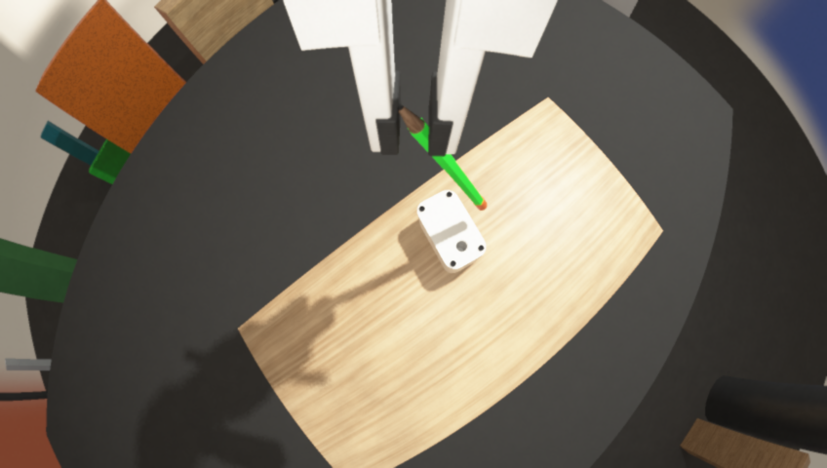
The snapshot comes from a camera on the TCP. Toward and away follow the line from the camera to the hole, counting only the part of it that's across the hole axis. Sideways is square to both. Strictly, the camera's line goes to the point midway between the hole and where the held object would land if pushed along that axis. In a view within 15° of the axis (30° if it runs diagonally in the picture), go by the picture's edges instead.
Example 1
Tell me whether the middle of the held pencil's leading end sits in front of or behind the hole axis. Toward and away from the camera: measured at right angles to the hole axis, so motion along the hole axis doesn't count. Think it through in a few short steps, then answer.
Bottom at [482, 205], hole at [461, 246]
Gap along the axis ≈ 23.0 mm
Pushed straight in, it lands at [478, 214]
Its miss has a component of 35.9 px away from the viewer
Scale that way ≈ 1.16 px/mm
Offset = 35.9 / 1.16 = 30.9 mm
Final answer: Behind

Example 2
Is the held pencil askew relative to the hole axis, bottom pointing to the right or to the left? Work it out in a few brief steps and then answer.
Bottom at [482, 205]
50 mm back along its center line: [464, 183]
If it were straight, that would be at [493, 179]
The difference has a component of 24.8 px to the left
At about 1.62 px/mm, that's 24.8 / 1.62 = 15.3 mm
Its rear end leans asin(15.3 / 50) = 18° that way, so its bottom points to the right
Final answer: Right

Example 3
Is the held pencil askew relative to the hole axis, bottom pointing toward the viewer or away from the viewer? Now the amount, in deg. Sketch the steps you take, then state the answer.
Bottom at [482, 205]
50 mm back along its center line: [464, 183]
If it were straight, that would be at [493, 179]
The difference has a component of 12.8 px toward the viewer
At about 1.46 px/mm, that's 12.8 / 1.46 = 8.8 mm
Its rear end leans asin(8.8 / 50) = 10° that way, so its bottom points away from the viewer
Final answer: Away, 10°

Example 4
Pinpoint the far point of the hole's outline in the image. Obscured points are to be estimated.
[463, 241]

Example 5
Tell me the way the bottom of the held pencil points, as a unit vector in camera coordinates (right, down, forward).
[0.43, 0.18, 0.89]

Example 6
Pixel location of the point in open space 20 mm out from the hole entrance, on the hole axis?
[463, 241]
